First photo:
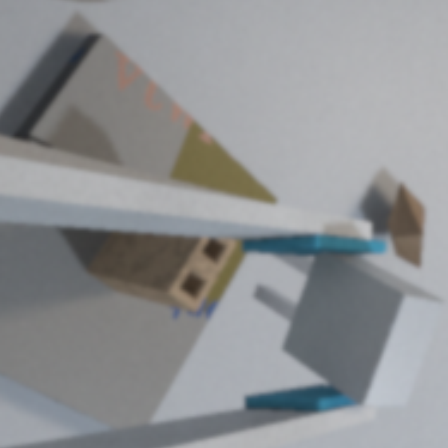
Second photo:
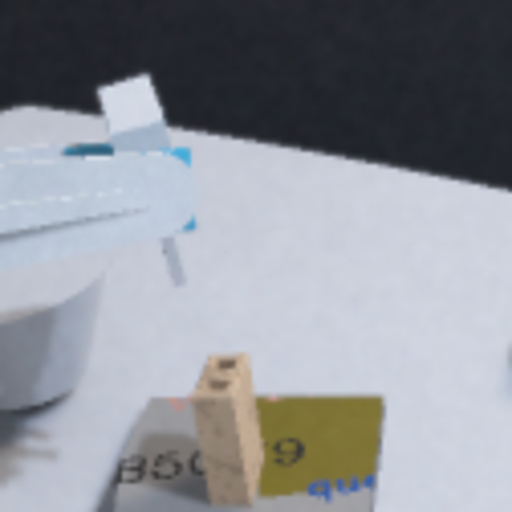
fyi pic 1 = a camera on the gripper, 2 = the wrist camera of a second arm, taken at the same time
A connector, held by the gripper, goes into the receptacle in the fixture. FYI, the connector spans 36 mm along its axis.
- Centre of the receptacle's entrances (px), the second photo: (220, 373)
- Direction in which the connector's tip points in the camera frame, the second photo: [0.13, 0.70, 0.70]
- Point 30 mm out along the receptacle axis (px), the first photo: (315, 291)
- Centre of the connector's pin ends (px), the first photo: (268, 269)
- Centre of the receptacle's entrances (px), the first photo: (204, 266)
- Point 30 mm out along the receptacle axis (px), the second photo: (197, 233)
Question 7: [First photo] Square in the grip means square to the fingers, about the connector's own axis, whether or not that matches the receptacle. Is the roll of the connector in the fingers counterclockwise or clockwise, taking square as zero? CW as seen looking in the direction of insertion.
Clockwise
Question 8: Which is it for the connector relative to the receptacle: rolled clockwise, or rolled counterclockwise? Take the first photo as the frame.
Counterclockwise
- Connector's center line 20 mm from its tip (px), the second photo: (150, 181)
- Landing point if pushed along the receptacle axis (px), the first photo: (184, 252)
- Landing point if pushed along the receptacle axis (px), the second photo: (194, 374)
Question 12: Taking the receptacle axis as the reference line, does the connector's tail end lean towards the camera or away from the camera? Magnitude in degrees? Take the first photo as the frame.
6 degrees towards
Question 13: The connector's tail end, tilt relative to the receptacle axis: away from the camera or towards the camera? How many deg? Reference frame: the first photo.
6 degrees towards
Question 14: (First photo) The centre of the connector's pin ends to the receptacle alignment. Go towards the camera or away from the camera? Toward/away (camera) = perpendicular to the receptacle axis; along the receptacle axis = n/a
Away
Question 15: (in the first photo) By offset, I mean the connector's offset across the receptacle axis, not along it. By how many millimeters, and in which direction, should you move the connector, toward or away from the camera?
5.0 mm away from the camera
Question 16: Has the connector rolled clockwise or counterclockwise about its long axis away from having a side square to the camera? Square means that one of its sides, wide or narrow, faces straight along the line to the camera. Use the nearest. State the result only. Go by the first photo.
Counterclockwise
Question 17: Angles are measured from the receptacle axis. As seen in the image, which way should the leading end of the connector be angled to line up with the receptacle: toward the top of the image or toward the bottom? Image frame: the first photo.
bottom
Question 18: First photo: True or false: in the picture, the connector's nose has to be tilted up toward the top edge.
False
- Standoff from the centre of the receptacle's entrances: 23.0 mm
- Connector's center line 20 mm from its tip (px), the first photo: (338, 312)
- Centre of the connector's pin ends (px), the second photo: (175, 269)
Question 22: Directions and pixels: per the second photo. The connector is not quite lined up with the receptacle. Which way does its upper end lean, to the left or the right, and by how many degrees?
To the left, 5°
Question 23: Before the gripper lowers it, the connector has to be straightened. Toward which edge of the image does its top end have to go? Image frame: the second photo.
Right
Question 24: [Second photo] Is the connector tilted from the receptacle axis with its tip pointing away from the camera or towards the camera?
Away
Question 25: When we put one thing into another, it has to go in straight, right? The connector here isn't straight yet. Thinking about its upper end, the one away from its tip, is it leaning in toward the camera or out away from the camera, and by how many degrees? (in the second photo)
In toward the camera, 13 degrees.
